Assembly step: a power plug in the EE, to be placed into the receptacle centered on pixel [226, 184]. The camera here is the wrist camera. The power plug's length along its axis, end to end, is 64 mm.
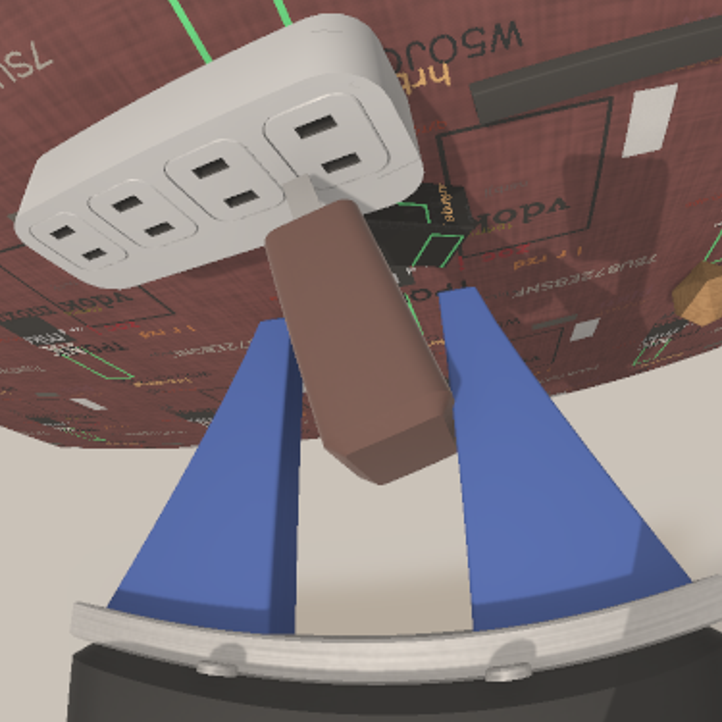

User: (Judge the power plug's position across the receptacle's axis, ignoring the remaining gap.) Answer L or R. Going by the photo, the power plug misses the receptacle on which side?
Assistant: R
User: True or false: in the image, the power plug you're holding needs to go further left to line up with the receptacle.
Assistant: True
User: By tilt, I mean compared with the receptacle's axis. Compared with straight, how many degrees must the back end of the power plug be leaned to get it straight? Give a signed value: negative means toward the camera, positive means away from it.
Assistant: +14.3°
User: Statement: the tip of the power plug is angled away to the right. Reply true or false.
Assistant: false
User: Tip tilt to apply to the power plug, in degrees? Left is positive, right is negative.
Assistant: -11.1°
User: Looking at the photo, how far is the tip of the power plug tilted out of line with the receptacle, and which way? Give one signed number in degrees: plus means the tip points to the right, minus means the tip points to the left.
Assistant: -11.1°
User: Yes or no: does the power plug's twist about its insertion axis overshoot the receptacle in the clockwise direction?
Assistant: Yes
